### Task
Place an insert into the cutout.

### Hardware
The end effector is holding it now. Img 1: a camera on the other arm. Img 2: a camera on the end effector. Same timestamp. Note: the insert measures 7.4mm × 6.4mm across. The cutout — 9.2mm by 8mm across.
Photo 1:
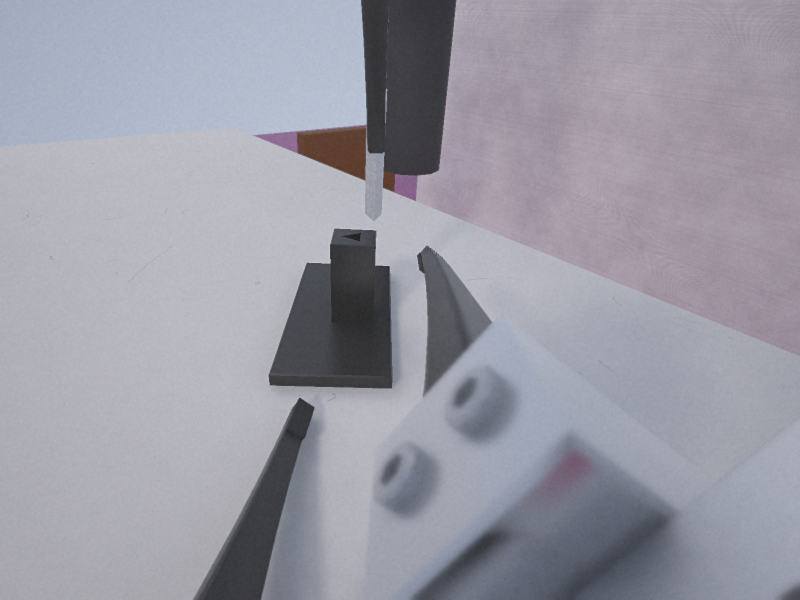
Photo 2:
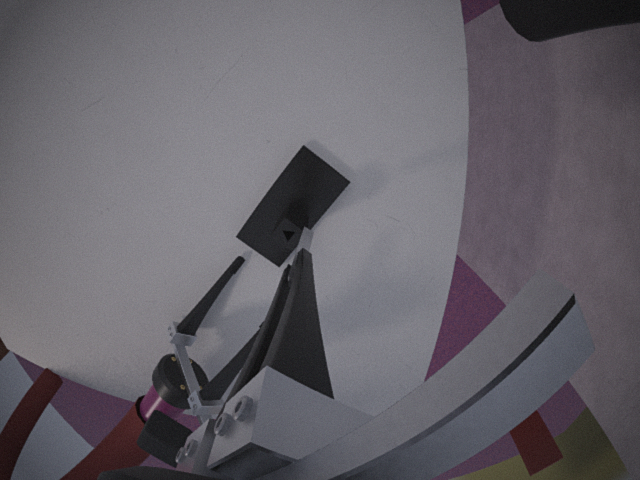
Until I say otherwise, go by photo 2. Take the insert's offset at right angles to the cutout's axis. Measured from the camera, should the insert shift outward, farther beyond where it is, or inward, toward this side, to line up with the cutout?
Outward
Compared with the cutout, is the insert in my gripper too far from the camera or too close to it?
It's too close to the camera.
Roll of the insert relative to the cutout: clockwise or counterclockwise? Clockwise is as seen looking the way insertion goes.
clockwise
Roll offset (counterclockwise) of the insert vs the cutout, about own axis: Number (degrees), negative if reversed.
-24
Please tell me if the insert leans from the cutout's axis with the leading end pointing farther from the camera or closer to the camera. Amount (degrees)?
closer, 9 degrees
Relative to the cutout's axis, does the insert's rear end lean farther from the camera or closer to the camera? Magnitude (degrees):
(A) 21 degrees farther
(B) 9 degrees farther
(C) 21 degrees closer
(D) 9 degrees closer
B
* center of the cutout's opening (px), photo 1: (354, 236)
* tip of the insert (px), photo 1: (373, 216)
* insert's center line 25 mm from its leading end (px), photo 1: (375, 163)
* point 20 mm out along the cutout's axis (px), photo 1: (354, 190)
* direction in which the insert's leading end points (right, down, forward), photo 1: [-0.07, 0.75, 0.66]
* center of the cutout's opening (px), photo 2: (288, 234)
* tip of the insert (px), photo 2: (307, 231)
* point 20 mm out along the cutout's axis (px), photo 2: (285, 246)
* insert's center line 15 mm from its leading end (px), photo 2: (304, 243)
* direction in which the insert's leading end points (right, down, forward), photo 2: [0.10, -0.50, 0.86]
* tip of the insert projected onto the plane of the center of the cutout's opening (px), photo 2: (307, 229)
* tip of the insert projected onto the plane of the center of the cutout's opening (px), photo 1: (373, 227)
